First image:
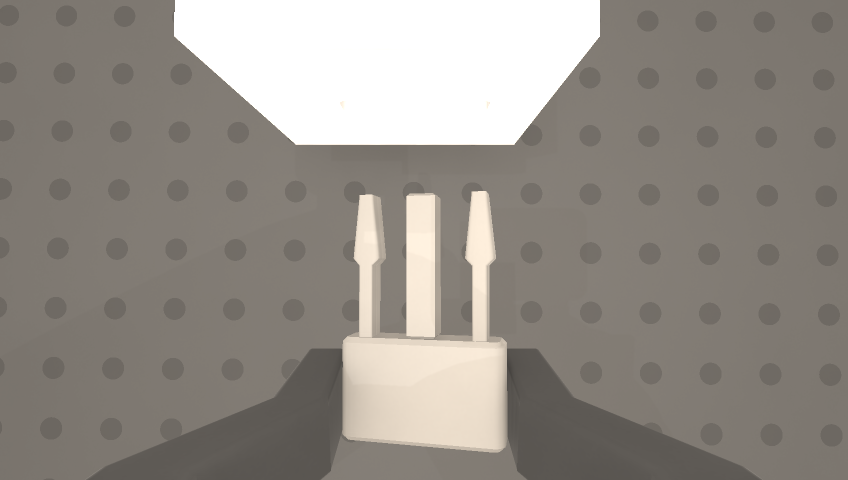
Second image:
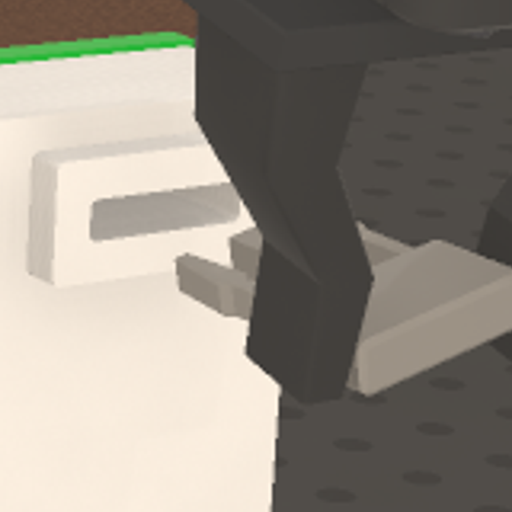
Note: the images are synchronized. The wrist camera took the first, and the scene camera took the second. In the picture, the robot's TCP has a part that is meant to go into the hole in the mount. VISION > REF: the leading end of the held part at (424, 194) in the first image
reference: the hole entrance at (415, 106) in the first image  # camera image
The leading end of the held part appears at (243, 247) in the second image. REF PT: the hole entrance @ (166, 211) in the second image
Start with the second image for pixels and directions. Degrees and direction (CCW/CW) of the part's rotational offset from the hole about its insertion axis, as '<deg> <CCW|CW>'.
13 CCW
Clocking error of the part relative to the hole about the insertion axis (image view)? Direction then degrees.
CCW 13 deg
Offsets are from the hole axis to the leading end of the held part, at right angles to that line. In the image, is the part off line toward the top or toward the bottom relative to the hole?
Toward the bottom
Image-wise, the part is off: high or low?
Low
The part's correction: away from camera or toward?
Toward the camera.
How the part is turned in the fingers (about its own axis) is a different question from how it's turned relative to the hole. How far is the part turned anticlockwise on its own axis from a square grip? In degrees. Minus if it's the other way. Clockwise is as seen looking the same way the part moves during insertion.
13
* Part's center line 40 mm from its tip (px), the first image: (424, 393)
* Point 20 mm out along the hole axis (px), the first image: (414, 204)
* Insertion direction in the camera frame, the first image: [0.00, -1.00, 0.04]
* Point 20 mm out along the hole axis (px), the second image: (243, 243)
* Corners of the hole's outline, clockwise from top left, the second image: (91, 200), (242, 180), (239, 221), (89, 242)
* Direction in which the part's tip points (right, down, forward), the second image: [-0.61, -0.32, 0.72]
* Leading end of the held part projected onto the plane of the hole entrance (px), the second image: (175, 219)
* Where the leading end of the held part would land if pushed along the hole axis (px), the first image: (424, 108)
